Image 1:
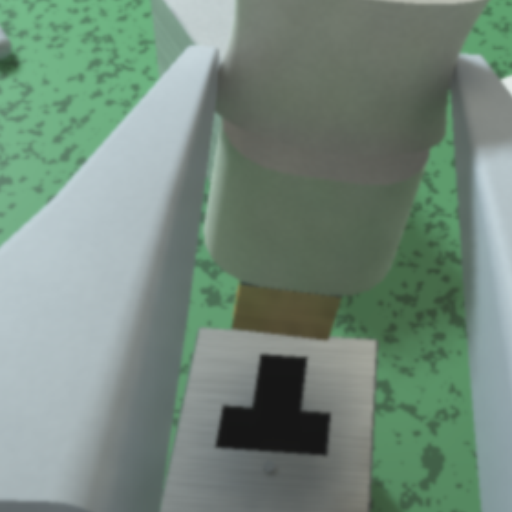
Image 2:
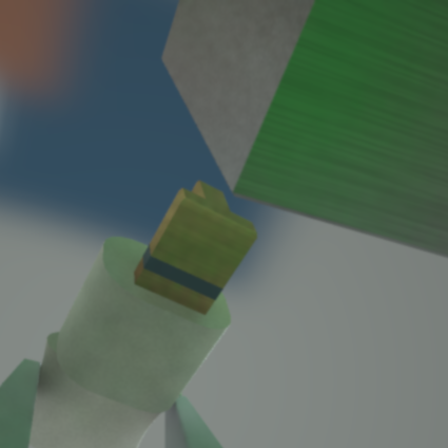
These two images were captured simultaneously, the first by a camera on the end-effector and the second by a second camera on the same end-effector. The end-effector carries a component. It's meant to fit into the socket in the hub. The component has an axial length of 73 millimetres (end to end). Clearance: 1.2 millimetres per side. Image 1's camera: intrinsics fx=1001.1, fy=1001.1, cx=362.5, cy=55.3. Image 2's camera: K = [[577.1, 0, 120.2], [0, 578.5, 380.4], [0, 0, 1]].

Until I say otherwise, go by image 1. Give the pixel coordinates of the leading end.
x=282, y=297
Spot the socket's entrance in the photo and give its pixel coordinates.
x=277, y=401
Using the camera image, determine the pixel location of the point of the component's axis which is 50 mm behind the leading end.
x=334, y=88
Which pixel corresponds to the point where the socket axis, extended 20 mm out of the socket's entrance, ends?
x=276, y=334
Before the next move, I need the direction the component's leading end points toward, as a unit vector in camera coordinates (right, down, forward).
[-0.20, 0.76, 0.62]
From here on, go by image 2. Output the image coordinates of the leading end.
x=216, y=199
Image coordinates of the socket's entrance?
x=270, y=113
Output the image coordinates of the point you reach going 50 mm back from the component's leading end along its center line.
x=108, y=379
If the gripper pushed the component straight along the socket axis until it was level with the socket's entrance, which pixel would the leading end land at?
x=257, y=100
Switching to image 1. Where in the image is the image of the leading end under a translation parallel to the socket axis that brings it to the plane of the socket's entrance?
x=283, y=360
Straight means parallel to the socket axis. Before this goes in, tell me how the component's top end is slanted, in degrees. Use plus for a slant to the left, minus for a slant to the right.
-9°
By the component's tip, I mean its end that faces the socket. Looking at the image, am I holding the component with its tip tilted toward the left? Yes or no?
Yes
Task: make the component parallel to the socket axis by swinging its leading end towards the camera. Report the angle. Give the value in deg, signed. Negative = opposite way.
1
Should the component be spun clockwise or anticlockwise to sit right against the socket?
clockwise
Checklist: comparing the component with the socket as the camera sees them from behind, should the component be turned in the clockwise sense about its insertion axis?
Yes
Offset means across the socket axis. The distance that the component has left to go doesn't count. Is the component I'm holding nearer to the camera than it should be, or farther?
It's farther than it should be.
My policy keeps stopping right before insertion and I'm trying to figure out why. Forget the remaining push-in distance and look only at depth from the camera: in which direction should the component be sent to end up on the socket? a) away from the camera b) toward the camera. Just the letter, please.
b
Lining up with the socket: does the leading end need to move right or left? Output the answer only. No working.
left
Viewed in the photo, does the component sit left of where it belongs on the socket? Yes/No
No
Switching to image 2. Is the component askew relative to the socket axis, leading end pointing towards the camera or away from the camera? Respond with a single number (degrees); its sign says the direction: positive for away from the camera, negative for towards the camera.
3
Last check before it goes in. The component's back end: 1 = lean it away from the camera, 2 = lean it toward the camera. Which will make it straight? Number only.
1
